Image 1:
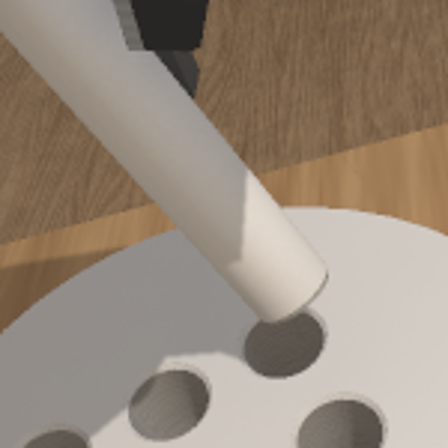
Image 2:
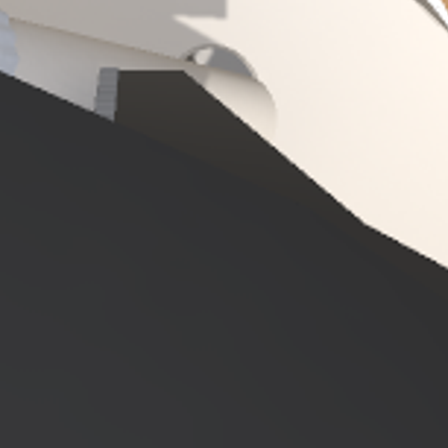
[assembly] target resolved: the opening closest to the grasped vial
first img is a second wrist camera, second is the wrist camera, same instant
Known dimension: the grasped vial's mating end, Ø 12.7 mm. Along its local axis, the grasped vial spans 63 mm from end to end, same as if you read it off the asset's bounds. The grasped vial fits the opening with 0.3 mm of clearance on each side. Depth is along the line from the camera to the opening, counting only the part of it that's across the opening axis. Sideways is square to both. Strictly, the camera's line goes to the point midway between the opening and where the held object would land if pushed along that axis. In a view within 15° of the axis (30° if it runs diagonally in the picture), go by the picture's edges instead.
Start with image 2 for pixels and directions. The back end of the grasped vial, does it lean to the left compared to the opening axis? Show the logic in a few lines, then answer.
Tip at (241, 119)
30 mm back along its center line: (115, 97)
If it were straight, that would be at (218, 189)
The difference has a component of 109.5 px to the left
At about 8.43 px/mm, that's 109.5 / 8.43 = 13.0 mm
Its back end leans asin(13.0 / 30) = 26° that way, so its tip points to the right
So: Yes

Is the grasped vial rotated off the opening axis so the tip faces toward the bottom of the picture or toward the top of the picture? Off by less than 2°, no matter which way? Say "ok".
Down
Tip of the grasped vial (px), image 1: (297, 296)
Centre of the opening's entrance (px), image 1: (282, 340)
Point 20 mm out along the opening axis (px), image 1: (245, 257)
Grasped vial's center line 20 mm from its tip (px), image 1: (206, 190)
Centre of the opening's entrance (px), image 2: (212, 91)
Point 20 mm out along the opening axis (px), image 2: (195, 126)
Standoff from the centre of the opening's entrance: 11.6 mm
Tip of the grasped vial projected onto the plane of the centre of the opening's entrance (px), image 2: (247, 99)
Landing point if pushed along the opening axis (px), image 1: (315, 342)

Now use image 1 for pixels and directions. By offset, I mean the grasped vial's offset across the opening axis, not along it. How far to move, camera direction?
2.9 mm away from the camera.
